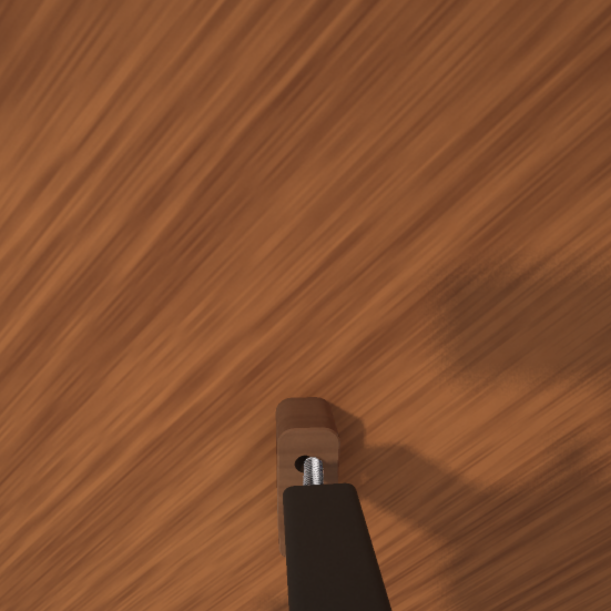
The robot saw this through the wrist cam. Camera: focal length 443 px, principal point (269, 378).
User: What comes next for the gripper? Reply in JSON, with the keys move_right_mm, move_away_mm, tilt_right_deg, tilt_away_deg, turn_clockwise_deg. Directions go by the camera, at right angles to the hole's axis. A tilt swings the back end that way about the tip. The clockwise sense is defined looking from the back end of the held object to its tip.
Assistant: {"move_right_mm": -2.5, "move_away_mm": -0.1, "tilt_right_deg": 5, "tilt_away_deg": -1, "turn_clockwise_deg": 0}
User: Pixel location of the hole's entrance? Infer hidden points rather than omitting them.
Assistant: (305, 464)
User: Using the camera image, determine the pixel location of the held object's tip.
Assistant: (313, 464)
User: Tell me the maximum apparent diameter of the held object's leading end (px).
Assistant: 18 px
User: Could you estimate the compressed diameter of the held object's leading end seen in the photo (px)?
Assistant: 15 px
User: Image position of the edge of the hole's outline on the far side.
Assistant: (306, 472)
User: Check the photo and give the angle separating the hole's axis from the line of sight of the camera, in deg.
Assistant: 35°
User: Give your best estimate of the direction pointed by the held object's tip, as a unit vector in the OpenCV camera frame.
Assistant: [0.08, -0.44, 0.89]
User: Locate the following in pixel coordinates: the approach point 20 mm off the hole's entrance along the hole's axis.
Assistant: (311, 507)
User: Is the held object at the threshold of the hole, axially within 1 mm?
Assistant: yes
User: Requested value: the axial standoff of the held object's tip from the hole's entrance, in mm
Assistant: 0.4 mm
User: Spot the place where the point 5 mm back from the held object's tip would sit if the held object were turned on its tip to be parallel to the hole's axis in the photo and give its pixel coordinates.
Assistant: (314, 473)
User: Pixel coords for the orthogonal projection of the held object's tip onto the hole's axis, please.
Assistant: (305, 464)
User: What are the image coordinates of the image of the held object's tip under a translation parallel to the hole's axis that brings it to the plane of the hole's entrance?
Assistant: (313, 463)
